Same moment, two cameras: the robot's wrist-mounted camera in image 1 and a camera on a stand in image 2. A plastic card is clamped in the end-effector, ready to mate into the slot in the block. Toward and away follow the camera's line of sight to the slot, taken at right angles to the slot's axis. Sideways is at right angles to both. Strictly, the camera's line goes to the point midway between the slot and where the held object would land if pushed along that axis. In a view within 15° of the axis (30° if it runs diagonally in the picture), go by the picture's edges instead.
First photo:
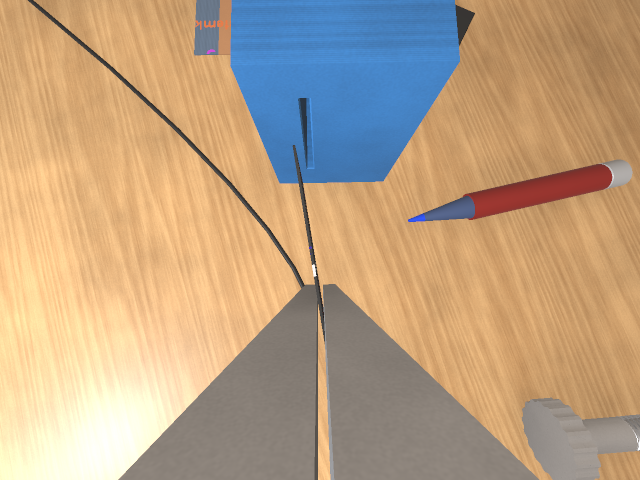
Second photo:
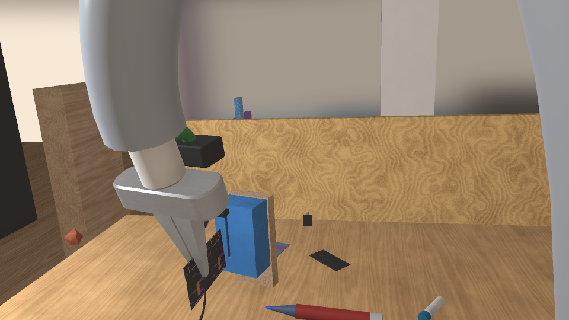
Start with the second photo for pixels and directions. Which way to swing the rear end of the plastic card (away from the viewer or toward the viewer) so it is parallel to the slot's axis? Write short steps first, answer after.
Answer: If it were straight, the plastic card would be seen about 44° from end-on
It's seen about 42° from end-on
Its rear end leans 44 - 42 = 2° toward the viewer, so its tip points away from the viewer
Final answer: away
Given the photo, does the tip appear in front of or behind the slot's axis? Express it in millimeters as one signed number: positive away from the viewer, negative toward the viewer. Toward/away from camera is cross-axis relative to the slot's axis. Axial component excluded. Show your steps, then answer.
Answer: The second photo: tip at (223, 247), slot at (227, 236)
The first photo: tip at (298, 167), slot at (308, 142)
Let g be the gap along the axis, d the offset away from the second photo's camera, and s the offset downward in the second photo
s ≈ 7.3 mm
In the second photo it looks 11.8 mm out along the axis: 0.68 g + 0.73 d - 0.01 s = 11.8
In the first photo it looks -4.2 mm across the axis (right is positive): -0.77 d + 0.64 s = -4.2
Solving: g = 5.1 mm, d = 11.5 mm
Final answer: 11.5
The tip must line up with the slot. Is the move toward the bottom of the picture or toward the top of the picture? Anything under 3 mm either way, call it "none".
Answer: up
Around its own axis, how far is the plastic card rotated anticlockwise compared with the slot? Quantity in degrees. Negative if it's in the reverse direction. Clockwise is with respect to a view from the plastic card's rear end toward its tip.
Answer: 0
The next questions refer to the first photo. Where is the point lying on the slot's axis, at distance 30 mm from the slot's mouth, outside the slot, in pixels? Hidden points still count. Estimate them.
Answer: (309, 219)
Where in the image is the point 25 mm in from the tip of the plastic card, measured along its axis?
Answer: (308, 225)
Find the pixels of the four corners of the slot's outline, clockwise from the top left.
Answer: (299, 99), (309, 99), (313, 168), (307, 168)
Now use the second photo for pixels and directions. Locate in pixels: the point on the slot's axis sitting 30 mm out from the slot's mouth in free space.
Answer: (213, 247)
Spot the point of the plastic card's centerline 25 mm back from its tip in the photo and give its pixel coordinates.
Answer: (213, 258)
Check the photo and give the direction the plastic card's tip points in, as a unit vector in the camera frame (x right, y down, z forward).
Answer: [0.32, -0.34, 0.88]
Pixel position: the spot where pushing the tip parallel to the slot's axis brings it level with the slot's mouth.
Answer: (225, 245)
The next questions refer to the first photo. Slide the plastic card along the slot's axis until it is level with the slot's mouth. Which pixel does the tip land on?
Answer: (298, 156)
